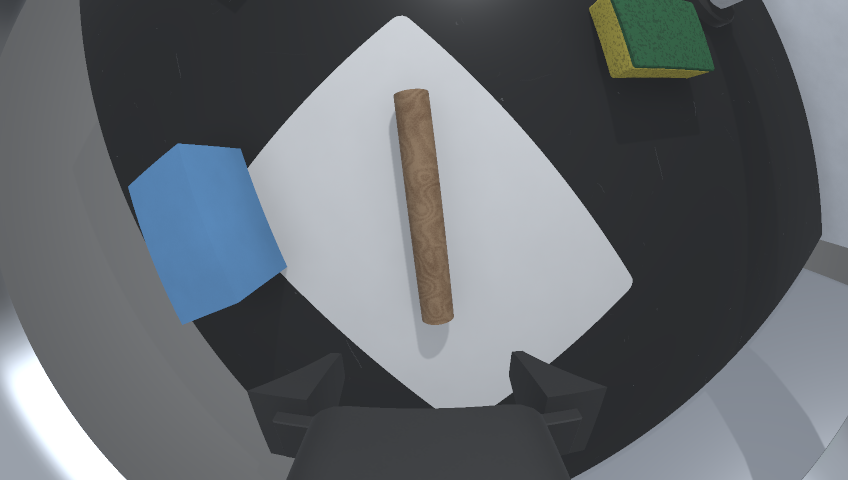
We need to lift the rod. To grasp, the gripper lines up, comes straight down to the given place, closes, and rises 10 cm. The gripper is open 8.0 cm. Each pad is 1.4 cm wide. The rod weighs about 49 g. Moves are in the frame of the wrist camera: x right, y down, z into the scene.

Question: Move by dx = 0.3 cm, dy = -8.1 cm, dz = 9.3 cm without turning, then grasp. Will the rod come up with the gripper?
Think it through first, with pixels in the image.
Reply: Open fingertips: (376, 211) and (483, 210)
Their height above the table: 0.3 cm
Way in: clear.
The fingers overlap it by 2.2 cm from their tips.
Width at the pads: 2.6 cm
Once gripped, the pads press on it head-on.
Weight: about 49 g
Center of mass: (425, 209), 0.2 cm horizontally from the middle of where it's gripped
The pads can hold that.
Answer: Yes

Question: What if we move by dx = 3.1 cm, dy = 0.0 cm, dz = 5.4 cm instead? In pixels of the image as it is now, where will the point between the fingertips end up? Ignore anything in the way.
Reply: (475, 333)

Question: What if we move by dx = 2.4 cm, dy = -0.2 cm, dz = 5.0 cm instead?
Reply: (465, 332)

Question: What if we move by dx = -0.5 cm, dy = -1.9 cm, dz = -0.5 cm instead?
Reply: (416, 332)

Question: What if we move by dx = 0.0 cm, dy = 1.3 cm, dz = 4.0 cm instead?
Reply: (426, 361)

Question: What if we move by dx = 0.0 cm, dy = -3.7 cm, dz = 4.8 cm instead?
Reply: (426, 277)

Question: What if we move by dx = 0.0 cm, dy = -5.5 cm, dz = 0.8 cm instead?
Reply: (426, 249)

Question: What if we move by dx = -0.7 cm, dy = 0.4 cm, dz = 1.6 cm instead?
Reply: (413, 362)
